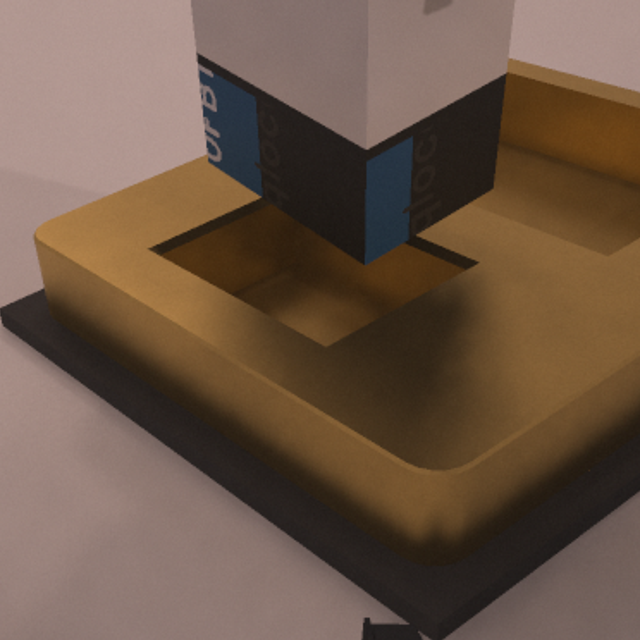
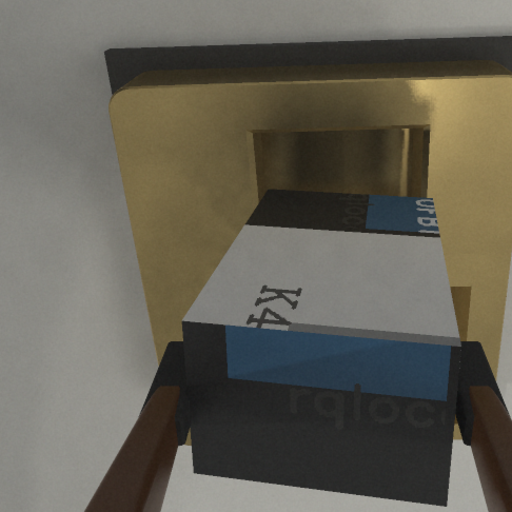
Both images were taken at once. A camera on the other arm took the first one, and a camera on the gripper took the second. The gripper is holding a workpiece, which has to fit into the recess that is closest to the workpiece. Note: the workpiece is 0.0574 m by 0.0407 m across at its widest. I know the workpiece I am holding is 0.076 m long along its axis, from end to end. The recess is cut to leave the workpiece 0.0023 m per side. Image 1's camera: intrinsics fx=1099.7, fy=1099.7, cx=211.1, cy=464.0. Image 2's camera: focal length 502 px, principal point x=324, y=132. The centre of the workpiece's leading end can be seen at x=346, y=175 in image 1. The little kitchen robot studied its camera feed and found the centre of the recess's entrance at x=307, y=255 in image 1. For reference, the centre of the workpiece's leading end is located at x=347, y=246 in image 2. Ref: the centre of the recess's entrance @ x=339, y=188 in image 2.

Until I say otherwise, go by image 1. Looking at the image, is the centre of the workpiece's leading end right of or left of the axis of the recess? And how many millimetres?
Right, 10 mm
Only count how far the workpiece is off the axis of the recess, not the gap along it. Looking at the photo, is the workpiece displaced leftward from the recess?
No
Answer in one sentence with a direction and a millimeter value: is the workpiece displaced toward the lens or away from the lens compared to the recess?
It is displaced 12 mm away from the lens.
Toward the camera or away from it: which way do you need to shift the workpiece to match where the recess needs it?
Toward
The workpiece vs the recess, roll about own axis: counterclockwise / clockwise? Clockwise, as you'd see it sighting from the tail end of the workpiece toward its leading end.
Clockwise
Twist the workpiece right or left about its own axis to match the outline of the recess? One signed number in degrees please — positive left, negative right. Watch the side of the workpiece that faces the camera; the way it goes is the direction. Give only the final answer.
-2
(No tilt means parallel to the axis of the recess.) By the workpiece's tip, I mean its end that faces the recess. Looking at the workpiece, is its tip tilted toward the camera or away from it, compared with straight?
away
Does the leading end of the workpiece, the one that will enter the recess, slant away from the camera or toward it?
away
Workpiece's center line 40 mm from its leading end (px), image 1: x=345, y=17
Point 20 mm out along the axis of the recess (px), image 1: x=303, y=178
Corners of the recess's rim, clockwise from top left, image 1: x=158, y=248, x=291, y=188, x=467, y=262, x=326, y=339
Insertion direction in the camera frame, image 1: [0.09, 0.77, 0.63]
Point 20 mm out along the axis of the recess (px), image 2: x=341, y=216
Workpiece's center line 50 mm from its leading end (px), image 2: x=331, y=336
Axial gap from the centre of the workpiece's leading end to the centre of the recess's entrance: 15 mm
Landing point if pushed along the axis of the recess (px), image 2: x=346, y=224
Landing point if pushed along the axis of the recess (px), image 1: x=347, y=230
